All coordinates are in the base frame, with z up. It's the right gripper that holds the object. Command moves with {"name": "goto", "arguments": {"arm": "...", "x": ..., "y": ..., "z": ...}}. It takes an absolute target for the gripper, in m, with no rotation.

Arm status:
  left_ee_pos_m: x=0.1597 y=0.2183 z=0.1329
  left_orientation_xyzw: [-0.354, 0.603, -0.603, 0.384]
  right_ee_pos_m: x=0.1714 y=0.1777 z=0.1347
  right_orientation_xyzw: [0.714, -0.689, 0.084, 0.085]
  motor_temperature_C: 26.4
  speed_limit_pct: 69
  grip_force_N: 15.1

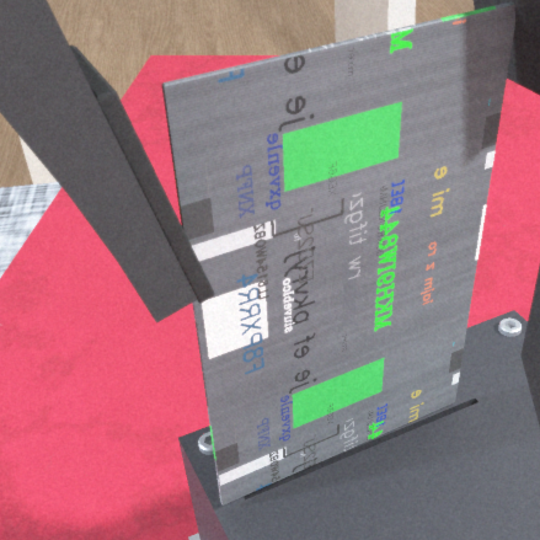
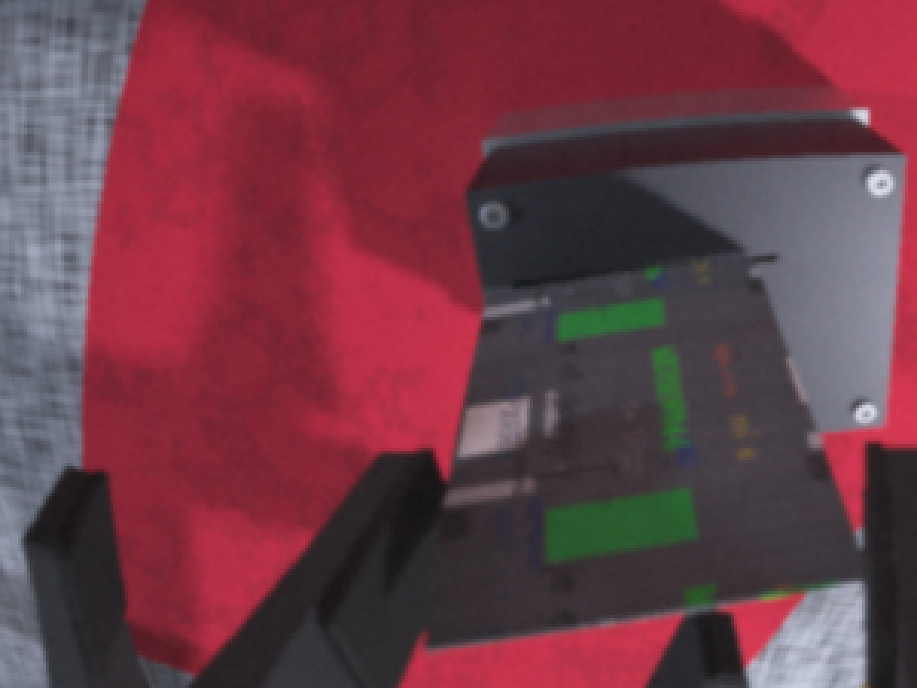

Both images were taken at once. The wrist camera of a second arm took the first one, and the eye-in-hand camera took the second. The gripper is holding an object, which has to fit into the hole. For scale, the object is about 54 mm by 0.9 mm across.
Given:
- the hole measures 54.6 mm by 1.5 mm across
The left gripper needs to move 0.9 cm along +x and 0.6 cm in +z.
{"name": "goto", "arguments": {"arm": "left", "x": 0.1687, "y": 0.2183, "z": 0.1389}}
